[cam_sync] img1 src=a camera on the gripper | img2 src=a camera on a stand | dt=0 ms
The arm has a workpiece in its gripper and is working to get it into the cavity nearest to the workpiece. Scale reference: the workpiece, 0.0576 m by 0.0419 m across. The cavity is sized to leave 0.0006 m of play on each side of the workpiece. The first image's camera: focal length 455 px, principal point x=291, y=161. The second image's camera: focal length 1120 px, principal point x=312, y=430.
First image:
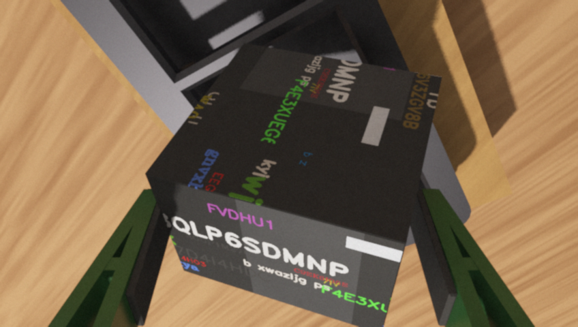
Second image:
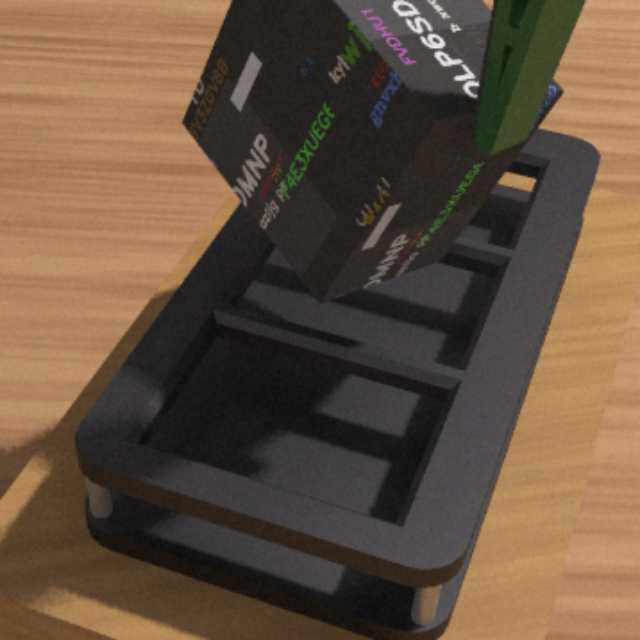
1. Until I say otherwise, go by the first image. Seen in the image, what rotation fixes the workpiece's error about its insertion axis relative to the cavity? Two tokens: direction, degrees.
anticlockwise 30
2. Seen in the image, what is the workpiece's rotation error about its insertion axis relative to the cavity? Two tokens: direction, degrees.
clockwise 30
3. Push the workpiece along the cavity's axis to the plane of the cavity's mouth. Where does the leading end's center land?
x=331, y=86
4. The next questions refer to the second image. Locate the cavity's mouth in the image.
x=369, y=278
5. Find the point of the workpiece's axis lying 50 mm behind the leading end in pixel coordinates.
x=406, y=28
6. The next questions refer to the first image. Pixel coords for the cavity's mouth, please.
x=289, y=104
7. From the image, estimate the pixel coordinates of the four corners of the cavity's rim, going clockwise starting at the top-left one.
x=187, y=93, x=335, y=12, x=388, y=115, x=252, y=176
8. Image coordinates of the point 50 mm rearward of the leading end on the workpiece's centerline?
x=279, y=242
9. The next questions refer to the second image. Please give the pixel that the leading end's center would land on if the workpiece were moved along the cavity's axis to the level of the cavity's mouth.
x=309, y=260
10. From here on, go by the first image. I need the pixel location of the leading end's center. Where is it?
x=335, y=114
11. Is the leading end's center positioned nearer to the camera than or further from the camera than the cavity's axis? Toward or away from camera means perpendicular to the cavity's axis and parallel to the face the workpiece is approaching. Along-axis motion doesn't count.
nearer
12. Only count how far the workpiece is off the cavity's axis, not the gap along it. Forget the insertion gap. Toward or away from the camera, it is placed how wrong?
Too much toward the camera
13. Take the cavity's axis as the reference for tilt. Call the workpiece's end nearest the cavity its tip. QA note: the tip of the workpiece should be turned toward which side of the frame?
Left
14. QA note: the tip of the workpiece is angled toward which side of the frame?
Right
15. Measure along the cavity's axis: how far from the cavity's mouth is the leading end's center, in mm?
20.0 mm
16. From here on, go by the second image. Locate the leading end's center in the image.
x=313, y=194
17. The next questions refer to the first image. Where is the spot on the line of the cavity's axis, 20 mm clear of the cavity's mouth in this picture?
x=287, y=134
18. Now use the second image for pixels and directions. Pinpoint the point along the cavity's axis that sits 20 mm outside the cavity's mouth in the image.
x=376, y=212
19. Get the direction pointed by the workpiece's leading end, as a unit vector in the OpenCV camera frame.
[-0.39, 0.54, 0.74]
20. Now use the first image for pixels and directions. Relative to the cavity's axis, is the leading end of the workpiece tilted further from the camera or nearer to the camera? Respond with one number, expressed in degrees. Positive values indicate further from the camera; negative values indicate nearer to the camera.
-10
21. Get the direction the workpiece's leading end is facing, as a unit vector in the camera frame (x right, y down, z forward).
[0.34, -0.69, 0.64]
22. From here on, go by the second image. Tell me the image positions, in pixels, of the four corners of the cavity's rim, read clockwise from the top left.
x=291, y=205, x=502, y=259, x=459, y=363, x=229, y=298
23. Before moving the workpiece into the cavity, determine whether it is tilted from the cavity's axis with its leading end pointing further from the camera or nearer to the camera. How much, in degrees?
further, 6 deg
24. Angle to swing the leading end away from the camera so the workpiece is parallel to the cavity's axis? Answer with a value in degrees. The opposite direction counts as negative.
-6
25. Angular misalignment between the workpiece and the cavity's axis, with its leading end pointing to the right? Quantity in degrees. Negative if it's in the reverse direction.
-21
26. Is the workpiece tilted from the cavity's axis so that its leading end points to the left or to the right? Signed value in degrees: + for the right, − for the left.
-21
